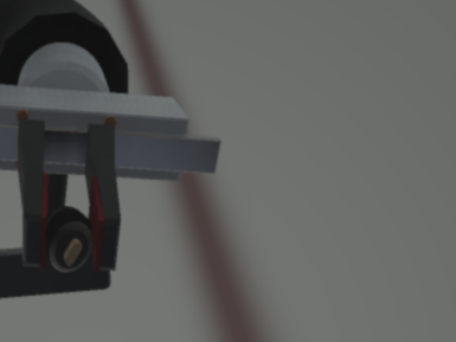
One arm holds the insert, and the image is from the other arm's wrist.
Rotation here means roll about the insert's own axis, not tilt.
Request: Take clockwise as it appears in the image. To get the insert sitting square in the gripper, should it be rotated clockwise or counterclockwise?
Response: counterclockwise
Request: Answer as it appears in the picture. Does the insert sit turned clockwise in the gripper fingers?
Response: yes
